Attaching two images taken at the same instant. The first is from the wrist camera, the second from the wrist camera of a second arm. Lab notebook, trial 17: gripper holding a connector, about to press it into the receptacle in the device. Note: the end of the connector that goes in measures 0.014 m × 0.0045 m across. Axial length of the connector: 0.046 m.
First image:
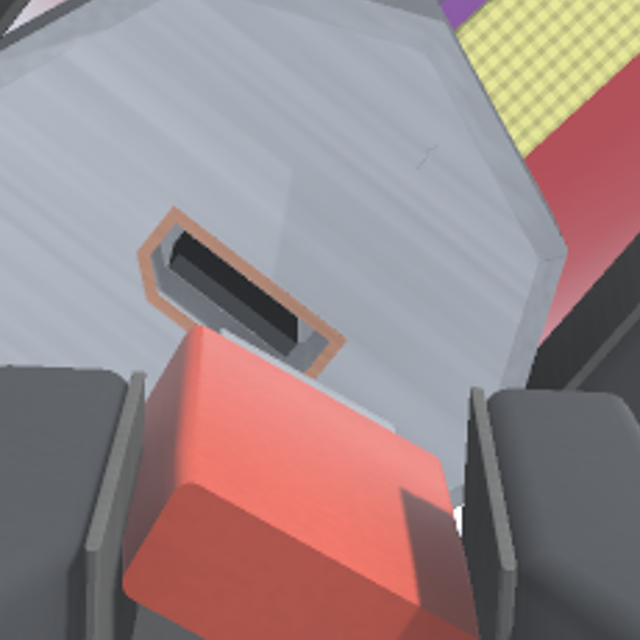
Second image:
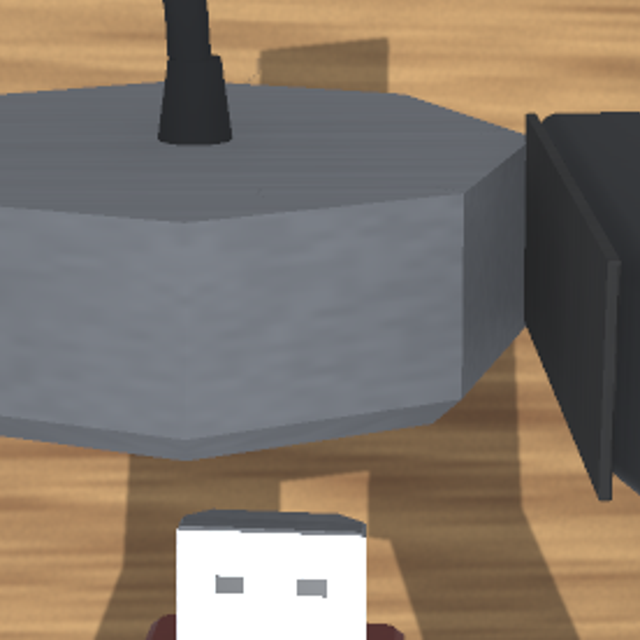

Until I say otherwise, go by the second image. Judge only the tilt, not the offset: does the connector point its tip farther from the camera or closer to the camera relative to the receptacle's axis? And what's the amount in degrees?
farther, 2°
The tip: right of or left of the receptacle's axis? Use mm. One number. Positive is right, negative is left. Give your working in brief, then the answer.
Tip at (273, 520), receptacle at (196, 350)
Gap along the axis ≈ 13.2 mm
Pushed straight in, it lands at (272, 349)
Its miss has a component of 76.5 px right
Scale that way ≈ 13.42 px/mm
Offset = 76.5 / 13.42 = 5.7 mm
=> 5.7
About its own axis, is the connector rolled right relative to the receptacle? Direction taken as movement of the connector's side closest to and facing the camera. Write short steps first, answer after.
Across its tip, its midline runs from (181, 516) to (366, 523)
Matched to the receptacle, that would run from (180, 520) to (366, 519)
So it's rolled about 8° left
=> no
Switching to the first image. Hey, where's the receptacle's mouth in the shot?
(232, 308)
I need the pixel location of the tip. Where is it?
(291, 402)
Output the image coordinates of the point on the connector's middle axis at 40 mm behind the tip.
(302, 584)
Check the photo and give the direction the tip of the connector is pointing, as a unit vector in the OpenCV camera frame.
[-0.05, -0.22, 0.97]
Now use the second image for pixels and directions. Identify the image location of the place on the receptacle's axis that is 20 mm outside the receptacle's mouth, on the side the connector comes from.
(197, 607)
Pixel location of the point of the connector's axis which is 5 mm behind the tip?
(273, 584)
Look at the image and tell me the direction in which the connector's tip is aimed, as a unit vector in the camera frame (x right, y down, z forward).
[-0.01, -1.00, -0.09]
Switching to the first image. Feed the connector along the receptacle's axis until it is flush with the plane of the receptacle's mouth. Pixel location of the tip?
(292, 353)
